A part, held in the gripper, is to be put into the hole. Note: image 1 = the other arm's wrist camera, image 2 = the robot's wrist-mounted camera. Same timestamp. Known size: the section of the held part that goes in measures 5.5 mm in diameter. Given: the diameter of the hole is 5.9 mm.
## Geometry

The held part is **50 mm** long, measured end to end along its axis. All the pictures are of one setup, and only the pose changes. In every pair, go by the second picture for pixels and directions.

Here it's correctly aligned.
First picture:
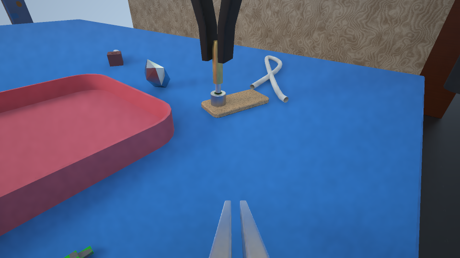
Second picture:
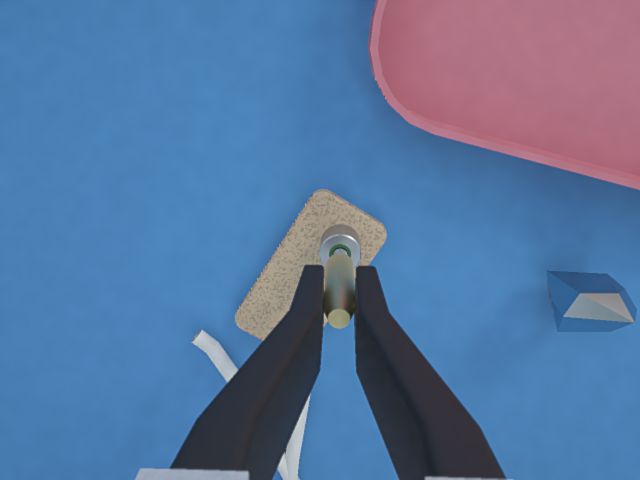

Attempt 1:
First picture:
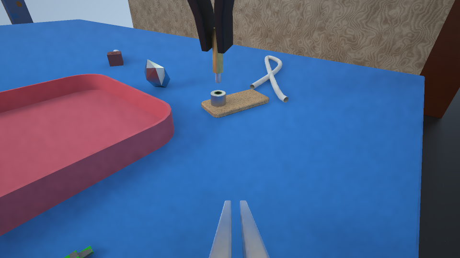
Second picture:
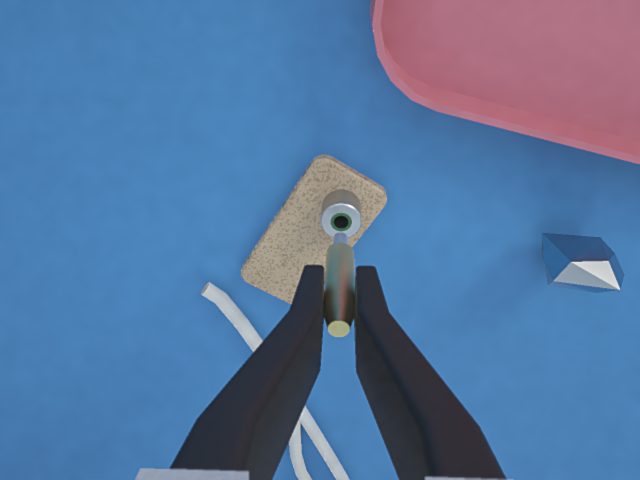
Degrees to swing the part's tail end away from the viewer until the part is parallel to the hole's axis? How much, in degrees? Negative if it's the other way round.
0
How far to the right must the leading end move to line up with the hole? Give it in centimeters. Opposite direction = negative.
0.01

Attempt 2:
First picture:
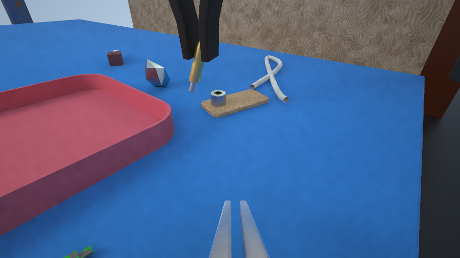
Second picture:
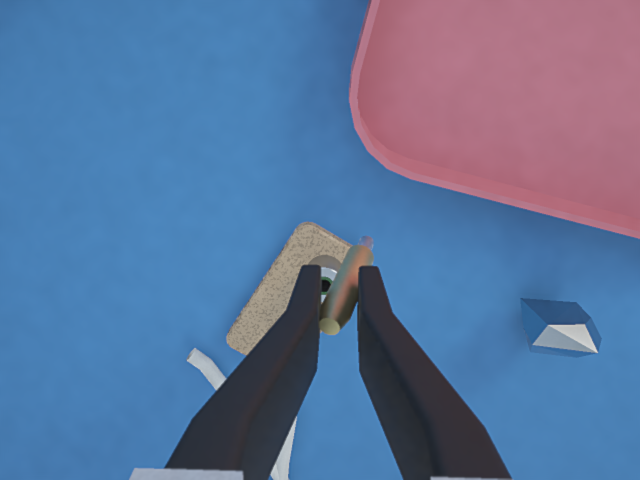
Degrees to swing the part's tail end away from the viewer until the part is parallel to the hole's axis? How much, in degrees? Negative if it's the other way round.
-7
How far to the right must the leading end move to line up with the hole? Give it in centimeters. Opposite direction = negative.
-1.67

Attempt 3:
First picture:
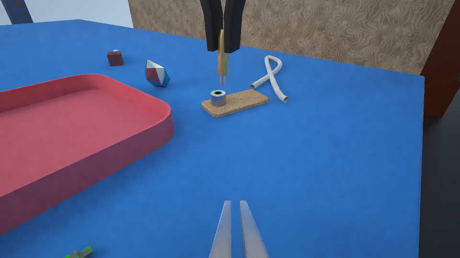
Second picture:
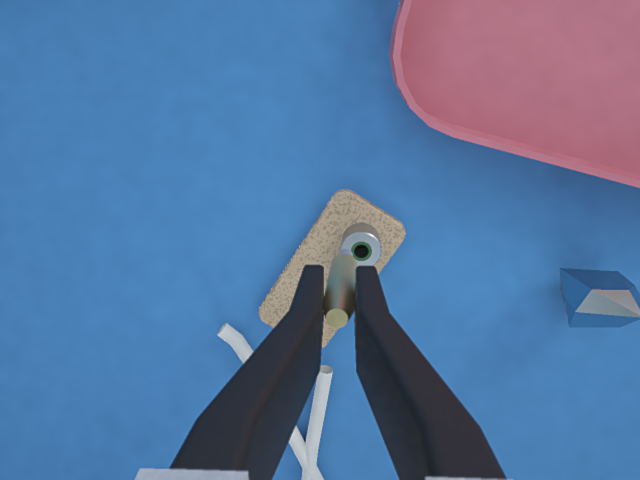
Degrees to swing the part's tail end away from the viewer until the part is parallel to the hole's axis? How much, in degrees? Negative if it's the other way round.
0
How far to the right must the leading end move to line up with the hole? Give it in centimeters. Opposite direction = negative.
0.60

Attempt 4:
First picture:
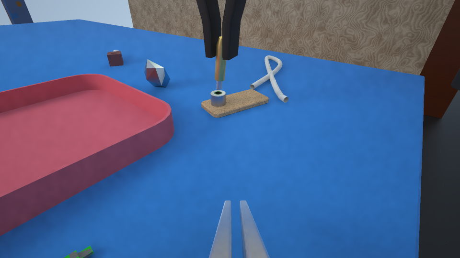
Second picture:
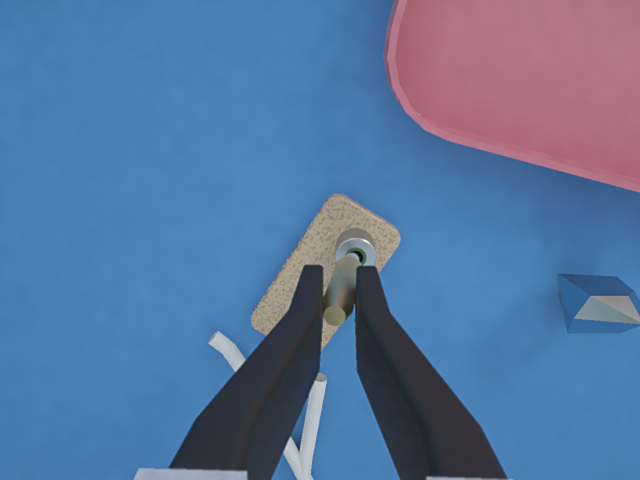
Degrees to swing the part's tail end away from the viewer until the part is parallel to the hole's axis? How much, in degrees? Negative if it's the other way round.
3
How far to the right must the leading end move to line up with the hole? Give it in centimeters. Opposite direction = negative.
0.15
